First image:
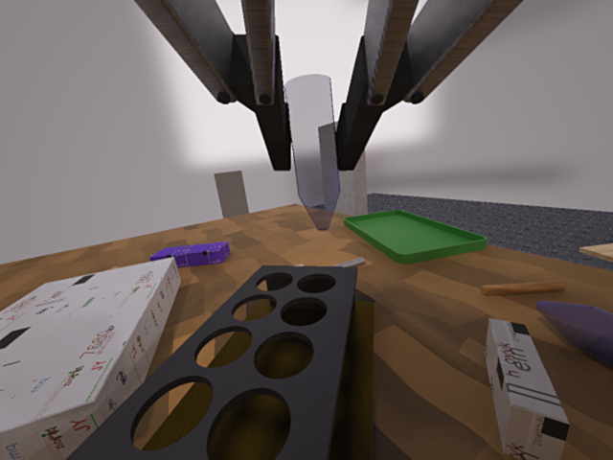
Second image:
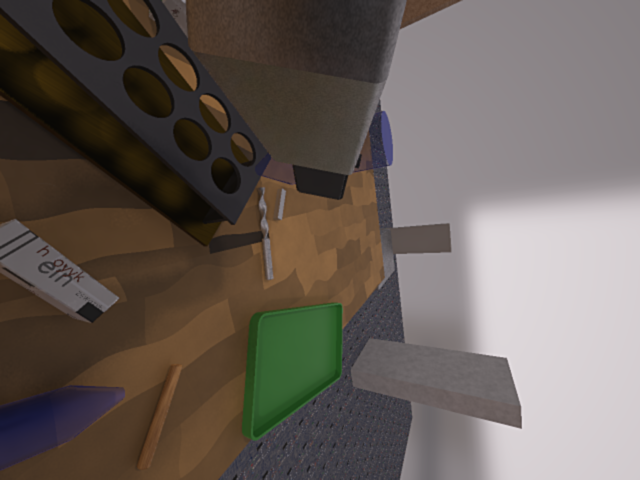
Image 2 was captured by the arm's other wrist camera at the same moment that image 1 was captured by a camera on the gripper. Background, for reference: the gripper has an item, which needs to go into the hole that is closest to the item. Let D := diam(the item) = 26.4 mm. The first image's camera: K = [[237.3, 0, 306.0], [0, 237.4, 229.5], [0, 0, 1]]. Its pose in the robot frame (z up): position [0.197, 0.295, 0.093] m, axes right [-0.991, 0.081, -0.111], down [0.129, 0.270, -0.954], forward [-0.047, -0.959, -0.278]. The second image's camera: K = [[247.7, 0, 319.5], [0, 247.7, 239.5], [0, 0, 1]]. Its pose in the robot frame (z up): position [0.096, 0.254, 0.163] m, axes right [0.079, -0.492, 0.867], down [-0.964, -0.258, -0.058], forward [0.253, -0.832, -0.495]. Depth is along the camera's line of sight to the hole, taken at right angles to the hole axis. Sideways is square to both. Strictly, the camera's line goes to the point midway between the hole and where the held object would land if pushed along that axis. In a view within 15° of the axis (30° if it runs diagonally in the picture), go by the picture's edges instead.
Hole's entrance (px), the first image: x=316, y=282
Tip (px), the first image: x=323, y=229
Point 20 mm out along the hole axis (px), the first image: x=313, y=257
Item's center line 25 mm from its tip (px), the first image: x=319, y=191
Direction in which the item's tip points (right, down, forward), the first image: [0.12, 0.96, 0.24]
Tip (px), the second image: x=258, y=170
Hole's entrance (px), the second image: x=226, y=175
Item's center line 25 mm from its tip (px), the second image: x=289, y=162
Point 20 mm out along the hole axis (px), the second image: x=245, y=170
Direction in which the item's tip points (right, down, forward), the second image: [-0.88, 0.06, 0.46]
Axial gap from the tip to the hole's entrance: 41 mm
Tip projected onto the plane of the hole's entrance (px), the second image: x=217, y=181
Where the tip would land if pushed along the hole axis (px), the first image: x=328, y=285

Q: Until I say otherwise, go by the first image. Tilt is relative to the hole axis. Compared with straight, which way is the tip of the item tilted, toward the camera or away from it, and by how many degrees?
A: Toward the camera, 2°

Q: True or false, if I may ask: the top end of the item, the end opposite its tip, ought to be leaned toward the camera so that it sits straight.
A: True

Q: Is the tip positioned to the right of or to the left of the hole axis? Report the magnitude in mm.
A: 8 mm right

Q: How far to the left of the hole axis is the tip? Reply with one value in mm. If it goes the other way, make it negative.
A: -8

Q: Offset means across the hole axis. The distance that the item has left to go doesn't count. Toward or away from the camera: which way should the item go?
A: Away from the camera

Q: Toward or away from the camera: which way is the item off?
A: Toward the camera
